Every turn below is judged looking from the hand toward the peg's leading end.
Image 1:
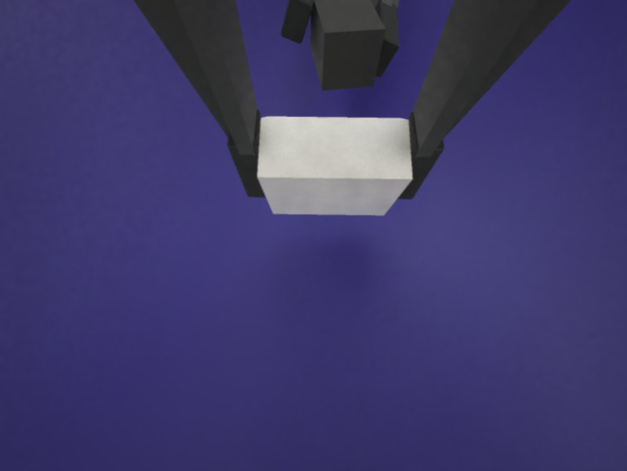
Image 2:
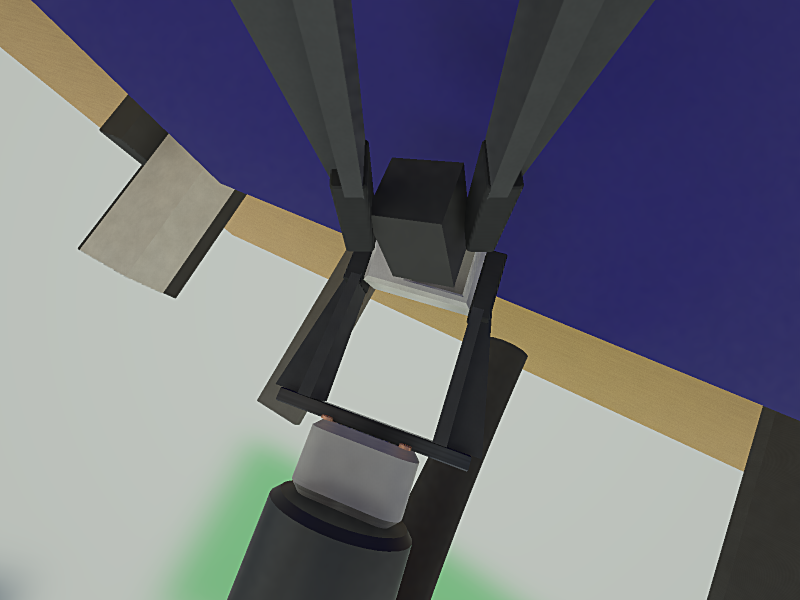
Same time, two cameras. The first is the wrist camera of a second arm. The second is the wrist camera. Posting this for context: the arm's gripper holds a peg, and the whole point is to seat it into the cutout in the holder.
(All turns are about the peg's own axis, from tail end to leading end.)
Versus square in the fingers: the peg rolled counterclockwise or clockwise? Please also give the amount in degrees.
19 deg clockwise

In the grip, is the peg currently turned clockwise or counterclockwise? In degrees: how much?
19 deg clockwise
